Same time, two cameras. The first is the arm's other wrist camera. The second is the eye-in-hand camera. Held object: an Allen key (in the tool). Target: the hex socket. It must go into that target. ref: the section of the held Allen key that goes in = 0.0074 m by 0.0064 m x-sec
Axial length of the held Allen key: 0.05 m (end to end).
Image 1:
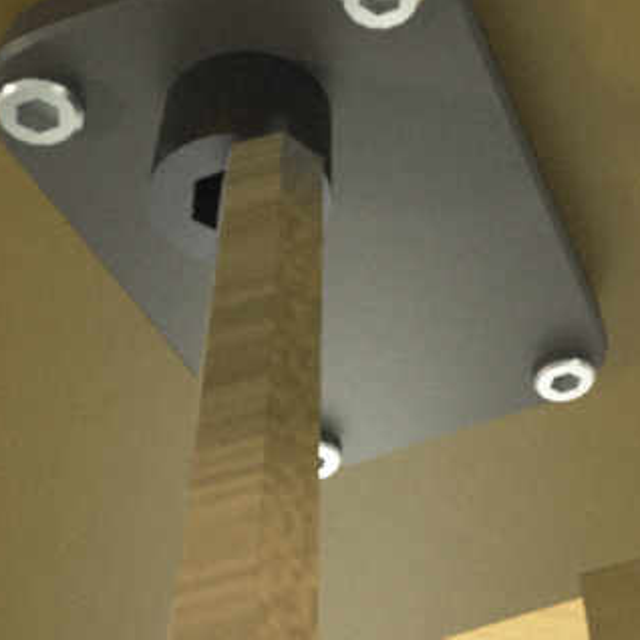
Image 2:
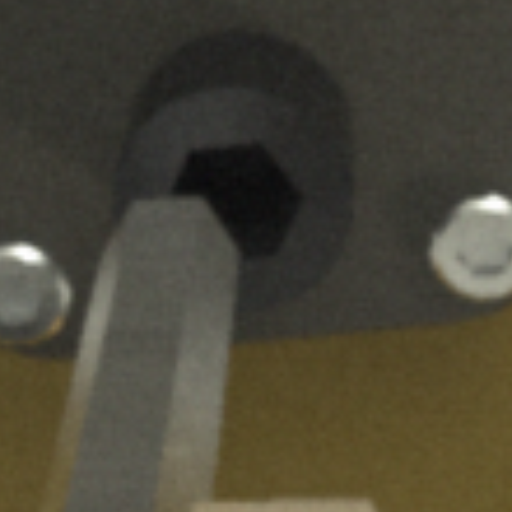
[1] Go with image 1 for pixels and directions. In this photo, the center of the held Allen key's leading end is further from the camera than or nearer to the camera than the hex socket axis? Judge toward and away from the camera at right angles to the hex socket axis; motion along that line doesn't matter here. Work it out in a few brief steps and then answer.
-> Image 1: tip at [273, 166], hex socket at [240, 203]
Image 2: tip at [171, 250], hex socket at [233, 203]
Let g be the gap along the axis, d the offset away from image 1's camera, and s the offset to the right in image 1
s ≈ 2.1 mm
In image 1 it looks -2.6 mm out along the axis: 0.69 g + 0.72 d - 0.01 s = -2.6
In image 2 it looks 2.9 mm out along the axis: 0.38 g - 0.9 d - 0.24 s = 2.9
Solving: g = 0.1 mm, d = -3.7 mm
So: nearer

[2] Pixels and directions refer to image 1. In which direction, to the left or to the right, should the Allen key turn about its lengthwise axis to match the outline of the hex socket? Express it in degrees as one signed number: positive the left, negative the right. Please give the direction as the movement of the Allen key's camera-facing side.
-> +5

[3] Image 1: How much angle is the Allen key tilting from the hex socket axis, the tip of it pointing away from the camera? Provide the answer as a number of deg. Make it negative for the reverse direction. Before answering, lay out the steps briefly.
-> If it were straight, the Allen key would be seen about 42° from end-on
It's seen about 42° from end-on
Its rear end leans 42 - 42 = 0°
So: 0

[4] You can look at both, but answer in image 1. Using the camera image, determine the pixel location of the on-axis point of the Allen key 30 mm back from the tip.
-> [244, 589]

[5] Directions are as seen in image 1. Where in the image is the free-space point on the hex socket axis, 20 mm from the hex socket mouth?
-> [215, 448]

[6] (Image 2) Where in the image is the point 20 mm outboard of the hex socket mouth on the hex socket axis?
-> [212, 365]

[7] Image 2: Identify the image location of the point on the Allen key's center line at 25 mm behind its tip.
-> [132, 470]

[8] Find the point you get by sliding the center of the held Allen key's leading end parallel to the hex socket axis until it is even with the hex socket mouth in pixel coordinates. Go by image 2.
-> [171, 249]

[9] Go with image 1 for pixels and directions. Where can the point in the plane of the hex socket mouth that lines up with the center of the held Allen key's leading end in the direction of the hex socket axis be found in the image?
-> [273, 165]
